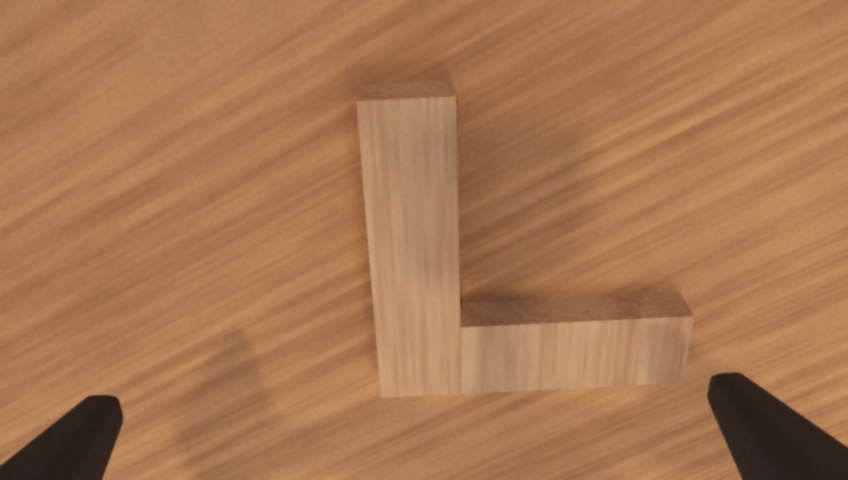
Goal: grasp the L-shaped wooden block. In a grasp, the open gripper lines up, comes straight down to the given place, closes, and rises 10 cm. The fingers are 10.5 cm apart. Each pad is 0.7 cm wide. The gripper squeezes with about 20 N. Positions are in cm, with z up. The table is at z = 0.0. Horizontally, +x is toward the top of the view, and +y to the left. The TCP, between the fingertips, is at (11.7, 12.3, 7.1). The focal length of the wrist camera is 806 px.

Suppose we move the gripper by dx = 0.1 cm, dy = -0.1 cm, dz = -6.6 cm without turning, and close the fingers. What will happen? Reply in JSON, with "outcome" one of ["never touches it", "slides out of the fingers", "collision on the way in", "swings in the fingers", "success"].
{"outcome": "success"}

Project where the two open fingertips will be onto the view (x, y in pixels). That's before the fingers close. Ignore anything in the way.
(203, 227) and (623, 214)

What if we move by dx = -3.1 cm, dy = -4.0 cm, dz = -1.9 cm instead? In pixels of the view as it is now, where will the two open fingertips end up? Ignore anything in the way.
(359, 456) and (837, 438)

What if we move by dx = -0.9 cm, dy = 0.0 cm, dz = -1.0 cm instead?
(145, 410) and (682, 391)

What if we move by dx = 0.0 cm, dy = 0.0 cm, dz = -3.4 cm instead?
(168, 301) and (655, 285)
